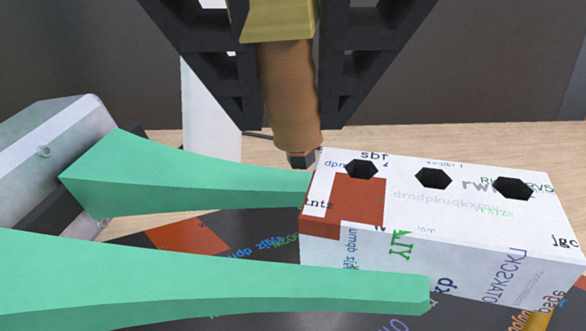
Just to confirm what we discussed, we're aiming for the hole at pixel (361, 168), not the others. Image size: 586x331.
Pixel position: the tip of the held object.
(301, 161)
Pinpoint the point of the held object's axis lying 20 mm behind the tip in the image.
(287, 77)
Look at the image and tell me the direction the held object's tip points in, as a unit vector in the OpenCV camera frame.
[0.14, 0.75, 0.65]
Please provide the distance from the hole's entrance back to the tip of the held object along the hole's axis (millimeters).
2
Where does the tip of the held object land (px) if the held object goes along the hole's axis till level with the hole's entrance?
(301, 167)
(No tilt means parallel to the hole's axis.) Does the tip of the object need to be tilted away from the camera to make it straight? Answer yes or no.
no
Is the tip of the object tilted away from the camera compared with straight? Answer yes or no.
yes
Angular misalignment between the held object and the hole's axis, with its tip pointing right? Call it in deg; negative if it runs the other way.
5
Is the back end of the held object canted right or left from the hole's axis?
Left
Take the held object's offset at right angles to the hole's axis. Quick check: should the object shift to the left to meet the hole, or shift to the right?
It should shift to the right.
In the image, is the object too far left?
Yes
